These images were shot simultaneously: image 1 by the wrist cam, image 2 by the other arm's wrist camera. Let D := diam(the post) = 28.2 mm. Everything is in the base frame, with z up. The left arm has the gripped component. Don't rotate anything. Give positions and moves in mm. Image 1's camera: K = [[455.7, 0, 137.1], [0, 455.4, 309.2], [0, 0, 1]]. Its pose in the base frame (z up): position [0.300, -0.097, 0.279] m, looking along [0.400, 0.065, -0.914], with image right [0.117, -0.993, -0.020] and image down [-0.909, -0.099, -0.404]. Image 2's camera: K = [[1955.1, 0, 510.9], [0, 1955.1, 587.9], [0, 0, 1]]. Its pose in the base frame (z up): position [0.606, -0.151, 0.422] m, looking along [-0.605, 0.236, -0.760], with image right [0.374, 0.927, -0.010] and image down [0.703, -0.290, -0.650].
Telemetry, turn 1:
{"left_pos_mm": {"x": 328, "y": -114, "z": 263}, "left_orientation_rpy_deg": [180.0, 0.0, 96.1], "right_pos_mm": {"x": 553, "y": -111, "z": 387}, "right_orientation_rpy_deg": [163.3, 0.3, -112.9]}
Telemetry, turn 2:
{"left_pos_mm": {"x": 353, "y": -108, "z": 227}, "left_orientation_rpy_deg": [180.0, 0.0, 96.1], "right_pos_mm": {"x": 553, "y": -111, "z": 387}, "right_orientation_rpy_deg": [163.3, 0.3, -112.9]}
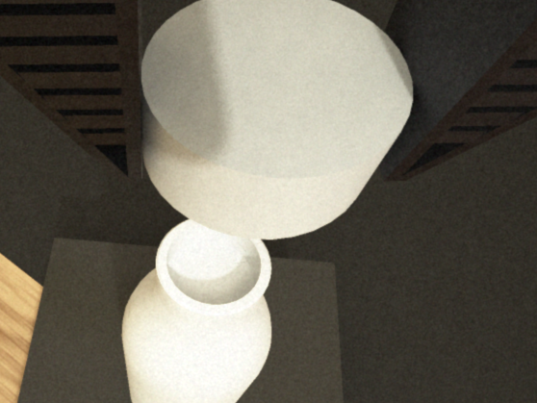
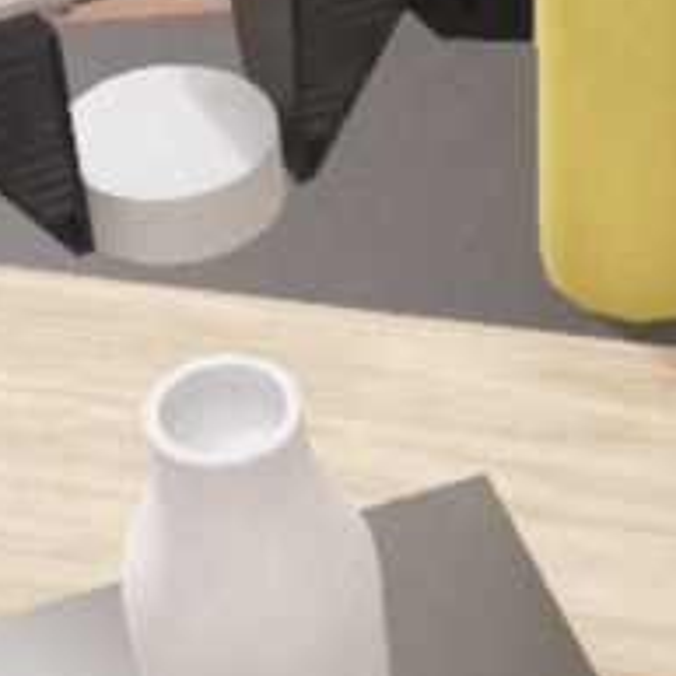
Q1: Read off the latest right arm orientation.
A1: [163.3, 0.3, -112.9]
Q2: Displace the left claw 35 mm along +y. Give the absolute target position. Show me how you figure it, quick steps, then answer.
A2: Now at {"x": 353, "y": -108, "z": 227}
Move by {"x": 0, "y": 35, "z": 0}
x: 353 + 0 = 353
y: -108 + 35 = -73
z: 227 + 0 = 227
=> {"x": 353, "y": -73, "z": 227}
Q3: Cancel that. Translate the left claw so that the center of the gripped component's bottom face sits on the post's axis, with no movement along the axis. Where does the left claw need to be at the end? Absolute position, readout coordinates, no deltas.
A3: {"x": 357, "y": -107, "z": 227}
